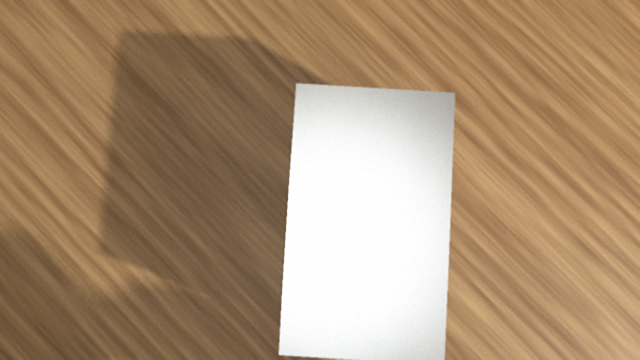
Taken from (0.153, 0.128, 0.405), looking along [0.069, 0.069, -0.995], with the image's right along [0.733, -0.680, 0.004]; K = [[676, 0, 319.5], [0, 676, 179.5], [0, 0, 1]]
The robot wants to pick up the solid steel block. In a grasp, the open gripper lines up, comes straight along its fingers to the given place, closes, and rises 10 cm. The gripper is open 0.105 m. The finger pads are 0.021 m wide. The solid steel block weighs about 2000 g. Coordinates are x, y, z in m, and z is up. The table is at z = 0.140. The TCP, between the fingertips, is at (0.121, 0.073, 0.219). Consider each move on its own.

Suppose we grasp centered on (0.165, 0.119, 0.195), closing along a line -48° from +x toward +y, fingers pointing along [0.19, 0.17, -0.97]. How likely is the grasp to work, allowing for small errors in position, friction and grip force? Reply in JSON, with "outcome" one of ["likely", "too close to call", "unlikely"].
{"outcome": "too close to call"}

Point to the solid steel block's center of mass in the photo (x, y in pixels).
(360, 225)

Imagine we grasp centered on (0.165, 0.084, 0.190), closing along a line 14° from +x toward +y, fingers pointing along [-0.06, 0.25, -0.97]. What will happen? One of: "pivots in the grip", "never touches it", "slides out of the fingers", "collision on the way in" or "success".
slides out of the fingers
